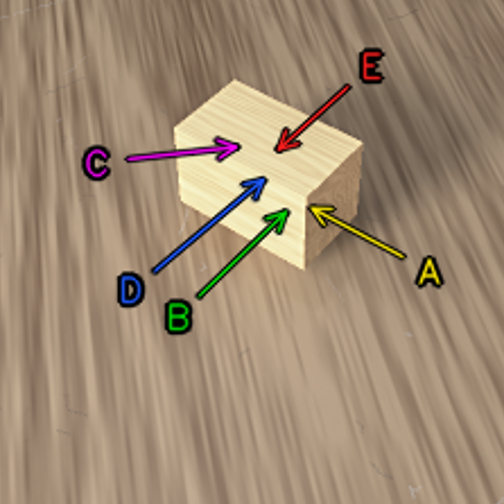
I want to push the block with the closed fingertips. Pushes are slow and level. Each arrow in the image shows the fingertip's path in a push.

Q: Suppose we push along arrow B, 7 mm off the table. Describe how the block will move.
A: It slides, and turns counterclockwise by about 30° (seen from above).
